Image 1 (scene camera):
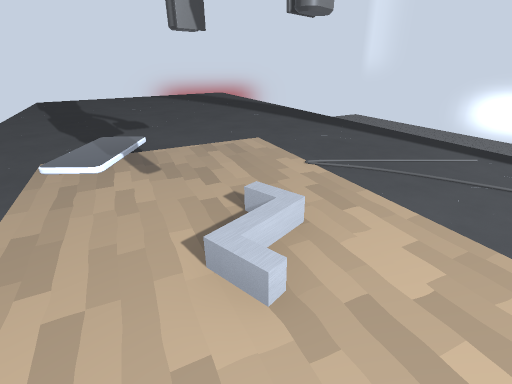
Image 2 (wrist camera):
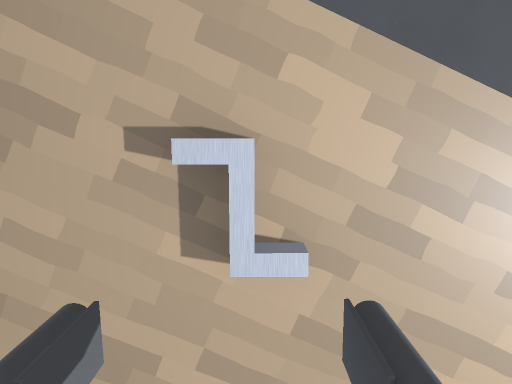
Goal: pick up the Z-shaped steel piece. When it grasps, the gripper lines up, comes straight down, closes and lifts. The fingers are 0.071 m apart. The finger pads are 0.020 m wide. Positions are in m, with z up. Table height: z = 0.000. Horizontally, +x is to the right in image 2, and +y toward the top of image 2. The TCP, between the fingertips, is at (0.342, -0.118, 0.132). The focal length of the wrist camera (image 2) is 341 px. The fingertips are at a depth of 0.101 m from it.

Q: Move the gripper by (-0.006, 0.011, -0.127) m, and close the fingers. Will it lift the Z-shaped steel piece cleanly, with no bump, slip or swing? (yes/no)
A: yes

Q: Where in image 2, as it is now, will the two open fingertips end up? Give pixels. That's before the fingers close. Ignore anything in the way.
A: (177, 209) and (285, 208)

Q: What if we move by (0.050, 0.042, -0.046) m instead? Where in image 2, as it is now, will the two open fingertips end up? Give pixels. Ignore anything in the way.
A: (266, 173) and (439, 172)

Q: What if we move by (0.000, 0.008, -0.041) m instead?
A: (145, 258) and (317, 257)

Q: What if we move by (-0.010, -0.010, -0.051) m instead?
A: (132, 288) and (291, 286)

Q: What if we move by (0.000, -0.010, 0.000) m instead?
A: (104, 362) and (341, 360)

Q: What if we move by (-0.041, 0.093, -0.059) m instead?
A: (51, 51) and (218, 50)

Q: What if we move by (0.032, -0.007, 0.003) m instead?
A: (211, 358) and (456, 356)
